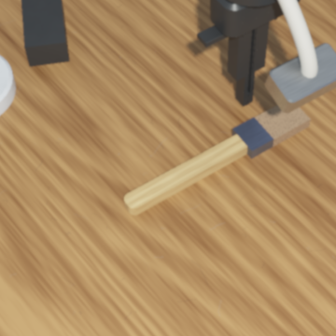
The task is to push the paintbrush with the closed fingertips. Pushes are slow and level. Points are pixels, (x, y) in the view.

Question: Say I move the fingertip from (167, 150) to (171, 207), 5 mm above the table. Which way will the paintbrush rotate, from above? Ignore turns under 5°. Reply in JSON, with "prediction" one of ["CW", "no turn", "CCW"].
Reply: {"prediction": "CCW"}
